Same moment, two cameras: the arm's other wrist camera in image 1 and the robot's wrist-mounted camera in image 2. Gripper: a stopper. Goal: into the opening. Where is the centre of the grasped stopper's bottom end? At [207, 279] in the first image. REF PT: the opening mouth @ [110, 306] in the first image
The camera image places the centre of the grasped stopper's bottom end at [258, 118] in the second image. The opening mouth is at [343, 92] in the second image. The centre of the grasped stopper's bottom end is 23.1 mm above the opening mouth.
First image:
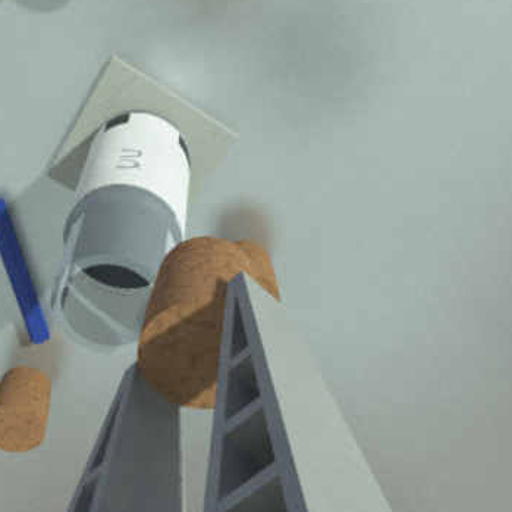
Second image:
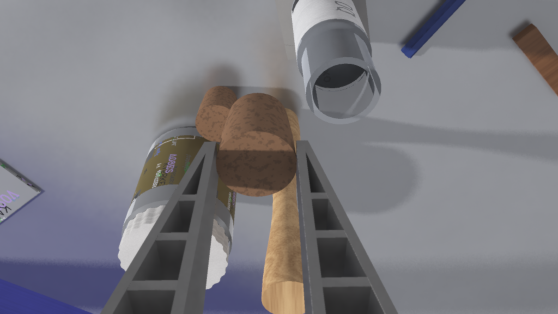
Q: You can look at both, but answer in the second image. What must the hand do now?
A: Move the stopper 32.8 mm to the right and 6.4 mm away from the viewer. Then push it straight in.
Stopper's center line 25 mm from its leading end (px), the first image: [204, 349]
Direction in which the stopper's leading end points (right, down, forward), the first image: [-0.02, -0.58, 0.81]
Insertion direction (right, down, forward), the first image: [-0.02, -0.58, 0.81]
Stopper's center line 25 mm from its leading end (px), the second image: [256, 160]
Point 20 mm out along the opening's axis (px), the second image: [350, 118]
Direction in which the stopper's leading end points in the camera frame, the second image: [-0.02, -0.58, 0.81]
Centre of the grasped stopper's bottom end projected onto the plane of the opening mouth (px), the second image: [259, 88]
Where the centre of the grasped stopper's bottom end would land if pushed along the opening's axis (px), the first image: [208, 228]
